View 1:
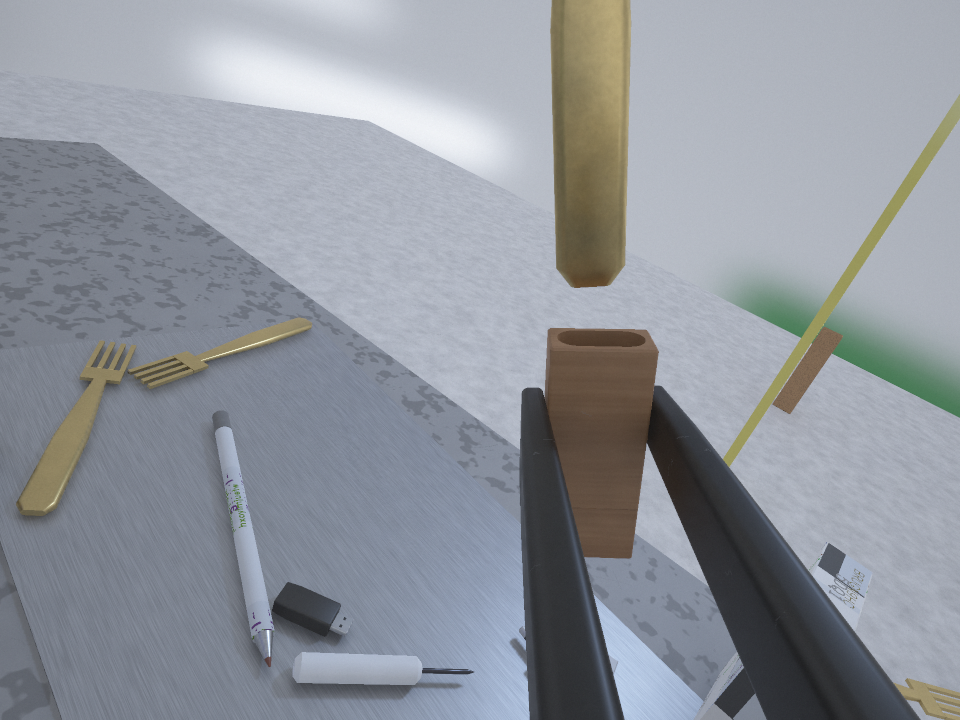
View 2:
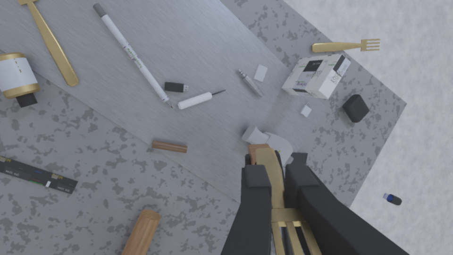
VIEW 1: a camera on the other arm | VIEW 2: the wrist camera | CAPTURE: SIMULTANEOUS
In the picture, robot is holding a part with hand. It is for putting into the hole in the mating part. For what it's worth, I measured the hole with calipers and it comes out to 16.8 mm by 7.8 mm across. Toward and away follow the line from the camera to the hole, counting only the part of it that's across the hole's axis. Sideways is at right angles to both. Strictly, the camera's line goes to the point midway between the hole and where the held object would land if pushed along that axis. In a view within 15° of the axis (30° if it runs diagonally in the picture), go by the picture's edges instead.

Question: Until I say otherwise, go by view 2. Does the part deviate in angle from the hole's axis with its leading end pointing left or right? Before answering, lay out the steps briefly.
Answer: Leading end at (264, 149)
50 mm back along its center line: (269, 172)
If it were straight, that would be at (276, 171)
The difference has a component of 6.3 px left
At about 1.75 px/mm, that's 6.3 / 1.75 = 3.6 mm
Its tail end leans asin(3.6 / 50) = 4° that way, so its leading end points right
So: Right
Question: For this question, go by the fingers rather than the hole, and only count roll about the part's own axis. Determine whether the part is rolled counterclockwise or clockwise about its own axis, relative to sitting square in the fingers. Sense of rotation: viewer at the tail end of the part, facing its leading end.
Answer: Counterclockwise
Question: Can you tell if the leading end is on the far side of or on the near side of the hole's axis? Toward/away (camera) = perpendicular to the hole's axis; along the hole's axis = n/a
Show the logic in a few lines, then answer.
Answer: View 2: leading end at (264, 149), hole at (265, 164)
View 1: leading end at (590, 284), hole at (601, 338)
Let g be the gap along the axis, d the offset away from view 2's camera, and s the offset to the right in view 2
s ≈ 4.6 mm
In view 2 it looks -10.4 mm out along the axis: 0.33 g + 0.94 d - 0.03 s = -10.4
In view 1 it looks 10.9 mm out along the axis: 0.93 g - 0.32 d + 0.2 s = 10.9
Solving: g = 6.2 mm, d = -13.1 mm
So: Near side
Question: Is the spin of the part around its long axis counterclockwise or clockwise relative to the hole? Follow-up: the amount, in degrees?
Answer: 1 deg counterclockwise
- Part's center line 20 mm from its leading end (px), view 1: (590, 186)
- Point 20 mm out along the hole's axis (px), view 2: (269, 173)
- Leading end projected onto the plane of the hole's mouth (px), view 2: (263, 147)
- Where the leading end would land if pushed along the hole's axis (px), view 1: (588, 313)
